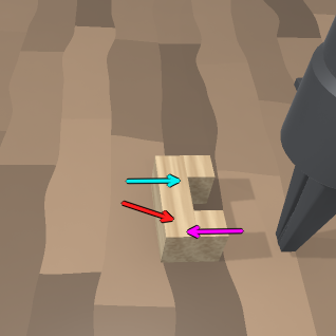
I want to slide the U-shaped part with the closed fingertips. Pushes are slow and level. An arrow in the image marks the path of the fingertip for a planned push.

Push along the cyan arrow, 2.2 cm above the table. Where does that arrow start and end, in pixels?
From [127, 181] to [177, 180]

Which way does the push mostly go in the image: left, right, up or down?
right

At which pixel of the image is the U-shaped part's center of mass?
[182, 207]

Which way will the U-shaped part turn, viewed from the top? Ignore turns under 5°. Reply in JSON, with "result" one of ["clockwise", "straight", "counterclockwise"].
{"result": "clockwise"}
